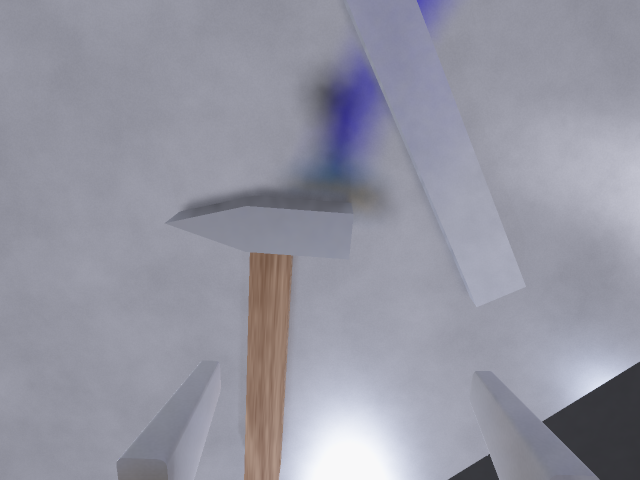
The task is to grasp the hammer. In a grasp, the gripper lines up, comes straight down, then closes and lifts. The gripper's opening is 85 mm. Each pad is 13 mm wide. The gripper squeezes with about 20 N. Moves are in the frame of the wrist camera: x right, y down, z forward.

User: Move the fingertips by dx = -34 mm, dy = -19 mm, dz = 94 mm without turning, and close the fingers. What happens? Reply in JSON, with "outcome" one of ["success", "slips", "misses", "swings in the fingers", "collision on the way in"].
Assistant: {"outcome": "misses"}

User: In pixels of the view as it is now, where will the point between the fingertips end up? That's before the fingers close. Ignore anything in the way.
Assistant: [273, 292]

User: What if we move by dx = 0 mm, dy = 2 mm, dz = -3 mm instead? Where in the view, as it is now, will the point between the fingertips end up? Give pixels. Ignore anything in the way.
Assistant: [346, 388]

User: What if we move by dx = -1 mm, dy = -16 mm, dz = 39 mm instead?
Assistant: [338, 313]

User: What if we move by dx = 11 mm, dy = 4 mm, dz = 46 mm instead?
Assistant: [364, 356]
